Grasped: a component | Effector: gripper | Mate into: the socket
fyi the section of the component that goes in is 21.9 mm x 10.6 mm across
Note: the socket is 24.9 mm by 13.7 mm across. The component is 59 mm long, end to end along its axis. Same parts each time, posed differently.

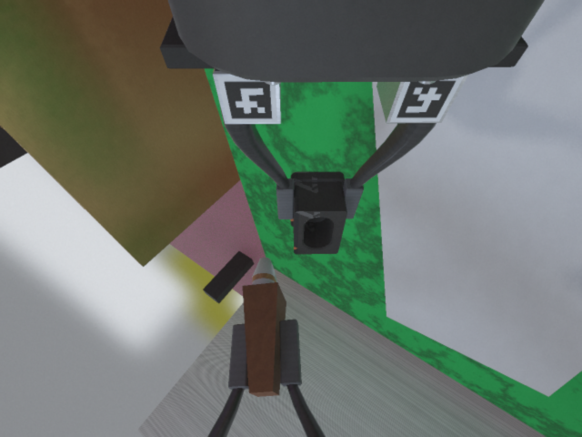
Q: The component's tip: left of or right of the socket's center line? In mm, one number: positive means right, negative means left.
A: -26.1

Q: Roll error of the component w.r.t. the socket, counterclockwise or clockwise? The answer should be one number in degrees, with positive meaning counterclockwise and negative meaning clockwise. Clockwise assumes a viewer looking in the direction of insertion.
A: +8.3

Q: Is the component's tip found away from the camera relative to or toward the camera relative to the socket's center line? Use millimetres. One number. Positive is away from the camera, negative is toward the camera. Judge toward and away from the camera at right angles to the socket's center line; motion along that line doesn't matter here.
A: +20.1

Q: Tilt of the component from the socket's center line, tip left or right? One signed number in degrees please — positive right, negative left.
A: -1.9

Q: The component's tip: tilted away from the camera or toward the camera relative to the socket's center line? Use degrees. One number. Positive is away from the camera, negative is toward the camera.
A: -2.3

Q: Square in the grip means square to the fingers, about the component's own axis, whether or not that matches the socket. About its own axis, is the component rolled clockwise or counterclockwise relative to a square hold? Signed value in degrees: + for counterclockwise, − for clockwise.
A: 0.0

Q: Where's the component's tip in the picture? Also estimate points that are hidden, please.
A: (266, 262)

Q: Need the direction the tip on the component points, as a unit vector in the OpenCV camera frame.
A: [-0.04, -0.80, 0.60]

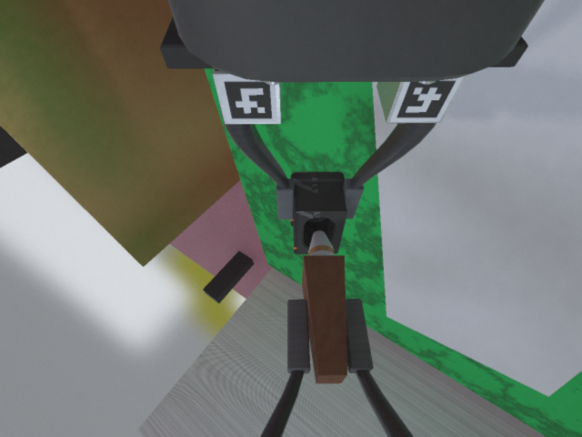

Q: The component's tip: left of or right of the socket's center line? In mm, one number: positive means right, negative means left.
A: 0.0

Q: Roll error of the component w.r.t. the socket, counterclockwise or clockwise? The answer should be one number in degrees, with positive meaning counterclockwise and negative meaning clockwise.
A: 0.0

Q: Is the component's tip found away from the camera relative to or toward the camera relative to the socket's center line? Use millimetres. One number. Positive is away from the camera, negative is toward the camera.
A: 0.0

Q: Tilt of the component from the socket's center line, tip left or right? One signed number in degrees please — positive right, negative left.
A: 0.0

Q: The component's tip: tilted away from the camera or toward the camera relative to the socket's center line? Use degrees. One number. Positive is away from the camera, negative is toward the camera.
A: 0.0

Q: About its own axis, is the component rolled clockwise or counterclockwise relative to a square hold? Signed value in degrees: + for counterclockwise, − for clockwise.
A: 0.0

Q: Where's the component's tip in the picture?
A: (318, 238)

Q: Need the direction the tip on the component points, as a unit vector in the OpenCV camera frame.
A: [-0.01, -0.77, 0.63]

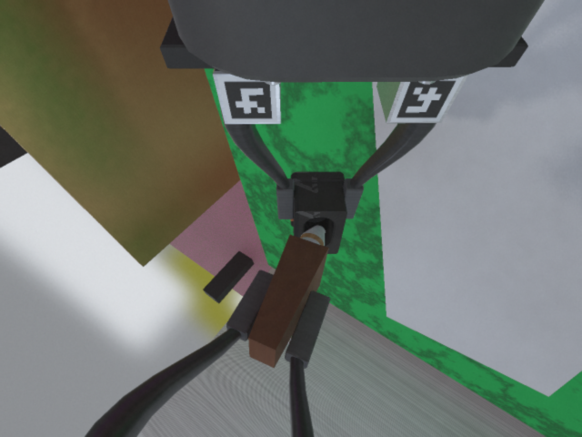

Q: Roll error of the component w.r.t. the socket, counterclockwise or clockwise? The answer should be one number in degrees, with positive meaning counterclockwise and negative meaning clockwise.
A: -2.6

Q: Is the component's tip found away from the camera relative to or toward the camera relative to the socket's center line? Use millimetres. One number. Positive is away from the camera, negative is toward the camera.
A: -2.5

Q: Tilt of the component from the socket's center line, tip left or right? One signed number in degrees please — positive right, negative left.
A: +21.1

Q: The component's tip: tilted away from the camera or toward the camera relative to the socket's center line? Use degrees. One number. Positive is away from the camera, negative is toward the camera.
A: +12.6

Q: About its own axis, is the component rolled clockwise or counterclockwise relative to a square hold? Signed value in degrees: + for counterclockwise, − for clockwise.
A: +1.6

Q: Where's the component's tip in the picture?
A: (318, 234)

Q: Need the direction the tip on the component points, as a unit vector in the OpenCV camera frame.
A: [0.37, -0.61, 0.70]

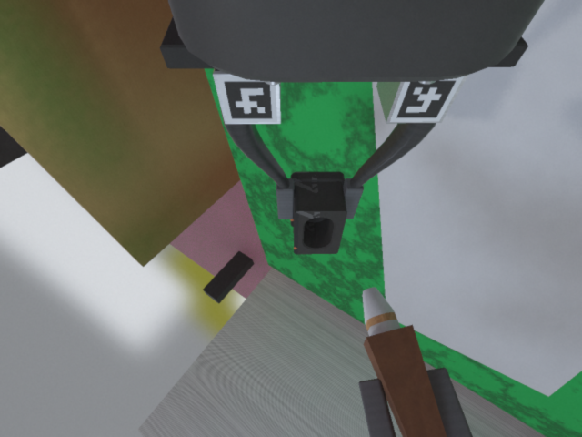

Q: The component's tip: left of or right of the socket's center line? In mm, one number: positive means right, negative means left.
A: +18.6

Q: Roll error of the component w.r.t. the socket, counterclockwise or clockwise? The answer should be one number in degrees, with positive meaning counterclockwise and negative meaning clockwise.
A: +11.2

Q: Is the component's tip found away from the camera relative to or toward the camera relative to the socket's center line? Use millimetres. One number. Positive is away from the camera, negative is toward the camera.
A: +4.5

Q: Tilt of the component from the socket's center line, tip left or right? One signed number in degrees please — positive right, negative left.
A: -10.1

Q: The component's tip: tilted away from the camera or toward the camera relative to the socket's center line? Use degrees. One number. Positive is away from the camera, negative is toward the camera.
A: -10.2

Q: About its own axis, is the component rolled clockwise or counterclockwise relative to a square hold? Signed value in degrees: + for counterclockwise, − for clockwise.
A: -10.9

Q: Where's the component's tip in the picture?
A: (369, 291)

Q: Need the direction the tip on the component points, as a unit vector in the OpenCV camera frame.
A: [-0.22, -0.83, 0.51]

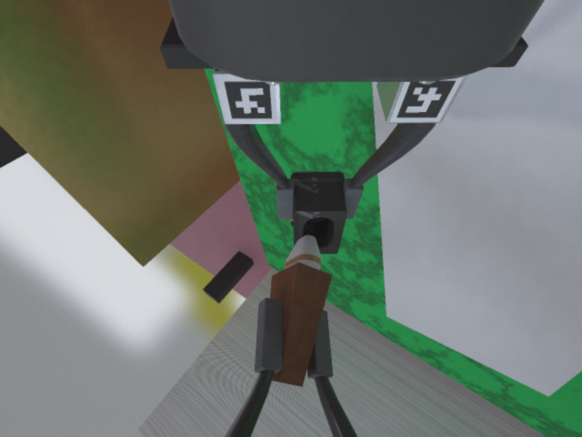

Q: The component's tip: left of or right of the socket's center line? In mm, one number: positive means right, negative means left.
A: -5.8

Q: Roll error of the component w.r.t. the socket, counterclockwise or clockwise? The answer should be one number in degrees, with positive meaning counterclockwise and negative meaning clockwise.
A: -29.5

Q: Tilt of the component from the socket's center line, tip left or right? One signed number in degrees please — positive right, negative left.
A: +11.6

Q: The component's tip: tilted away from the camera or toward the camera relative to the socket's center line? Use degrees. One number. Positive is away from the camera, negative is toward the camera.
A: -7.7

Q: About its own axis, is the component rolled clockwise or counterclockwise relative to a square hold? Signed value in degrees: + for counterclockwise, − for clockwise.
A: +0.6

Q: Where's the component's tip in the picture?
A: (306, 240)

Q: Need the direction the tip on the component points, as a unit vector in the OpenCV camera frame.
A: [0.18, -0.85, 0.50]

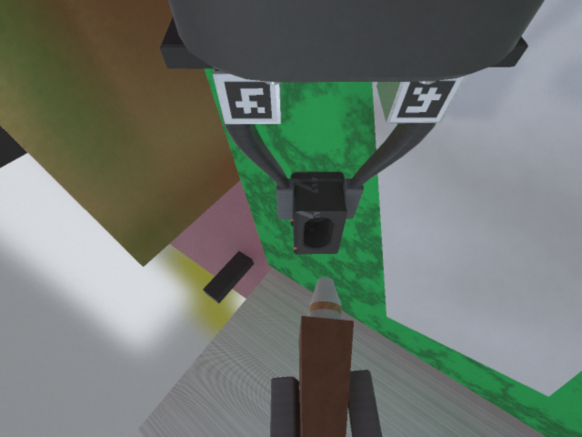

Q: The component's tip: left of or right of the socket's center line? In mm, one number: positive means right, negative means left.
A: +0.8

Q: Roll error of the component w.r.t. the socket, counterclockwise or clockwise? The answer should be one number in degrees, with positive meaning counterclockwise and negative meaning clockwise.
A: -0.6

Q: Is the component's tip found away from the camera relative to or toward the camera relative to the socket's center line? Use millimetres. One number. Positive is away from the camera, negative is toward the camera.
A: -9.4

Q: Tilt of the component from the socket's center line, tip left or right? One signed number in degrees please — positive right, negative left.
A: +6.1

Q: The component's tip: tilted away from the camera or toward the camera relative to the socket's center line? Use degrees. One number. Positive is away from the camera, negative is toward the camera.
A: -0.7

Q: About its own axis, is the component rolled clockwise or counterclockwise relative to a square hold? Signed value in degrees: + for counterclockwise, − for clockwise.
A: -16.2

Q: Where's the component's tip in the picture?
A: (324, 283)

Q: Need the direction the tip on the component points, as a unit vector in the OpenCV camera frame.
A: [0.09, -0.79, 0.61]

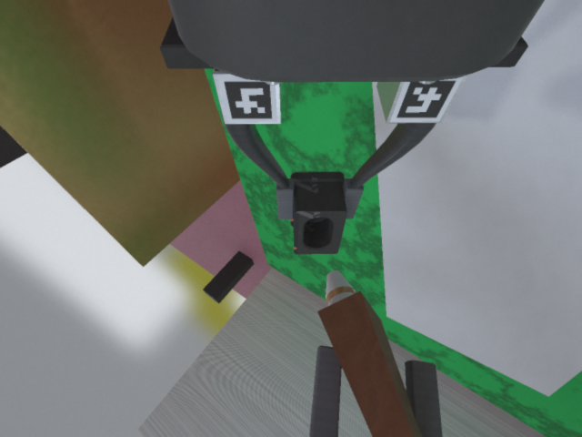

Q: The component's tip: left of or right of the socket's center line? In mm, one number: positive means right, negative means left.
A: +5.9

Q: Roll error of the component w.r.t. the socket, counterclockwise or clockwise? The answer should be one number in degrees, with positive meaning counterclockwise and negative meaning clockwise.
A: +27.7

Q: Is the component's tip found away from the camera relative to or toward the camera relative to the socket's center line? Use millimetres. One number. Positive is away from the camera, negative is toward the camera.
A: -2.3

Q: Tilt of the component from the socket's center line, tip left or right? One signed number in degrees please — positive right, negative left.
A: -12.0

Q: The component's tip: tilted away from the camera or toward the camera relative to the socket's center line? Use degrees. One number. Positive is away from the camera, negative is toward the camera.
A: +8.7

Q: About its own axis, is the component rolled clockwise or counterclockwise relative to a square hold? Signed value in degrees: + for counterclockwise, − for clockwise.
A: +31.1

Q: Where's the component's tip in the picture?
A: (336, 278)

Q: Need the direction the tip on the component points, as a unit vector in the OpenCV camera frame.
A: [-0.19, -0.63, 0.75]

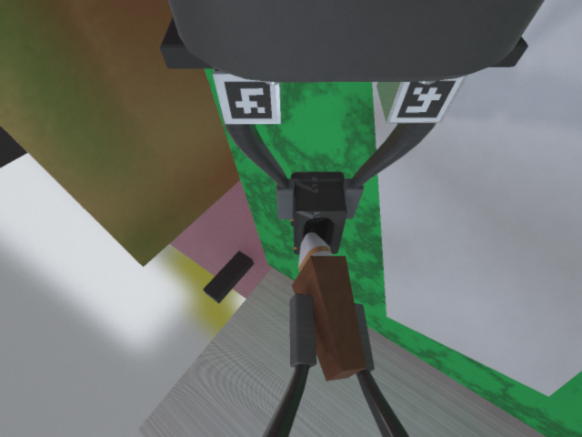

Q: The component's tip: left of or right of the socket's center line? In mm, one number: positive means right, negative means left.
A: -4.7

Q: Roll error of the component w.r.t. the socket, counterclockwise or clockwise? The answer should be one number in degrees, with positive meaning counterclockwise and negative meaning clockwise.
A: -17.7

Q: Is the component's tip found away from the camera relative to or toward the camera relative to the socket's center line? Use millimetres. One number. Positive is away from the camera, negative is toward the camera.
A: +2.3

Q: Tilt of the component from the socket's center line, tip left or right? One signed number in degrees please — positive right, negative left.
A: -9.9

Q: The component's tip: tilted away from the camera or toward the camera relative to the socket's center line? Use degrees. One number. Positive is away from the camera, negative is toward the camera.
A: -1.4

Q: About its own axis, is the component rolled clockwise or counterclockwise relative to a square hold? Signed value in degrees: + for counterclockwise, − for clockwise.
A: +4.8

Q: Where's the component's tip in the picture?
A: (308, 239)

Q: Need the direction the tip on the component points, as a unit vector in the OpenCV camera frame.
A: [-0.18, -0.76, 0.62]
